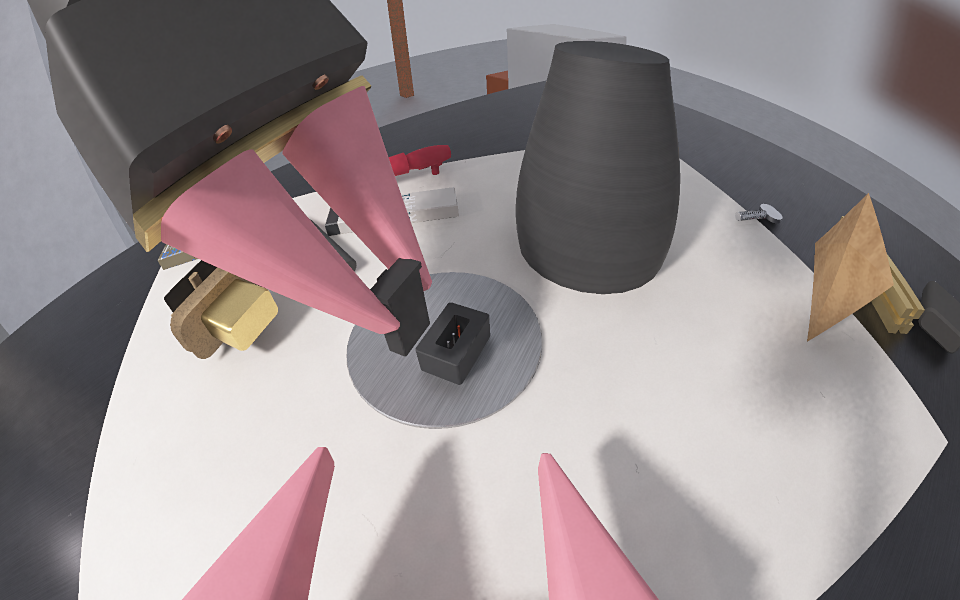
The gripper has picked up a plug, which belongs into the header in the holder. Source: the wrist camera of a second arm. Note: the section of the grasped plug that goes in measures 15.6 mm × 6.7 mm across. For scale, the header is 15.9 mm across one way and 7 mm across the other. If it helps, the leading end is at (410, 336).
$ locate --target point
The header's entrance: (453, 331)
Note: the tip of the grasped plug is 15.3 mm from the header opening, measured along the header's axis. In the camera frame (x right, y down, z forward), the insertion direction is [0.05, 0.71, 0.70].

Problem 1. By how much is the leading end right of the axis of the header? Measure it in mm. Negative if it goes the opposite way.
-15
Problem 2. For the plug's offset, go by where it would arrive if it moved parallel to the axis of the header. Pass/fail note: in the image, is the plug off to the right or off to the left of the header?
Off to the left
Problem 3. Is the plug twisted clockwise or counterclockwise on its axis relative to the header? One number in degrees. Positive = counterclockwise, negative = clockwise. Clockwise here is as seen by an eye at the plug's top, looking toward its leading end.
0
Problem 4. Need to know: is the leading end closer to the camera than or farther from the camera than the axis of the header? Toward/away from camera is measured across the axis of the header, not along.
closer
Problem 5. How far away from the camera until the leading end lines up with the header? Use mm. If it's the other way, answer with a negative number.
12
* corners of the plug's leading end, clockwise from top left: (414, 317), (431, 323), (406, 357), (388, 350)
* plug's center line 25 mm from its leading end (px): (394, 279)
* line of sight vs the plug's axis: 42°
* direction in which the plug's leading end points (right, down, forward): [0.05, 0.71, 0.70]
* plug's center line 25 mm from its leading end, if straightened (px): (394, 279)
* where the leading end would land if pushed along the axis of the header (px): (418, 364)
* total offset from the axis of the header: 19 mm
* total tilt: 0°
